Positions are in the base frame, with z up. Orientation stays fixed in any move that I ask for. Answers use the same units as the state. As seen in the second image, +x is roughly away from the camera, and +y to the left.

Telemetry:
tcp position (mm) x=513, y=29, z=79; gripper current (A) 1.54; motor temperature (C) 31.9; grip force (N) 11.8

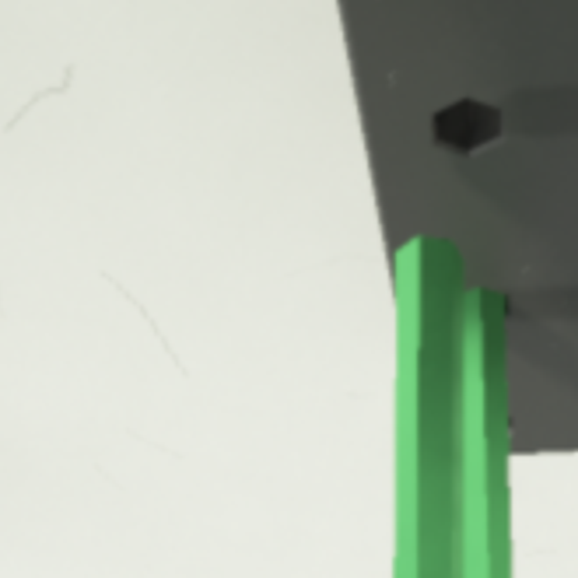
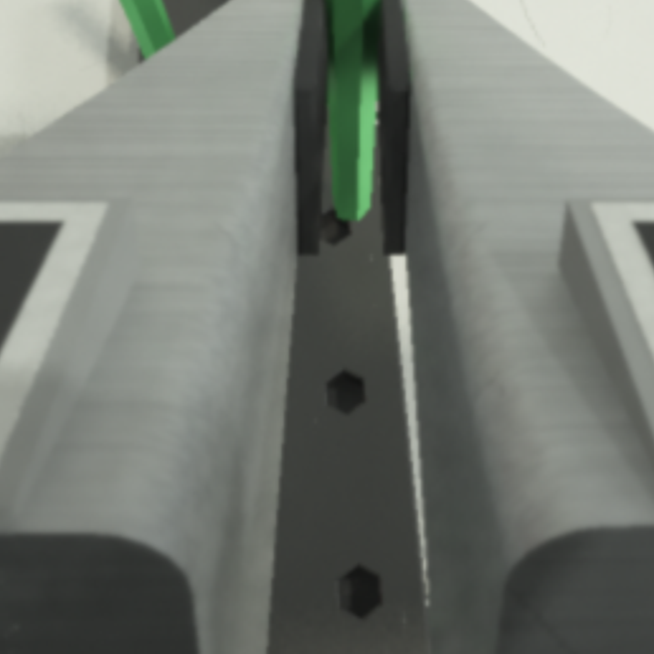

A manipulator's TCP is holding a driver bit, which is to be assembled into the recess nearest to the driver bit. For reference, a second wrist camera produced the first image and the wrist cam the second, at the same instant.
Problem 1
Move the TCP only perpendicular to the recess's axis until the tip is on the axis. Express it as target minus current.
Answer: x=1, y=4, z=0
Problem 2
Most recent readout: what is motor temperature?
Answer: 31.9 C
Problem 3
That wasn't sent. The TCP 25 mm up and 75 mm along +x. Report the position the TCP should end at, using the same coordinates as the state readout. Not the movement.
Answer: x=588, y=29, z=104
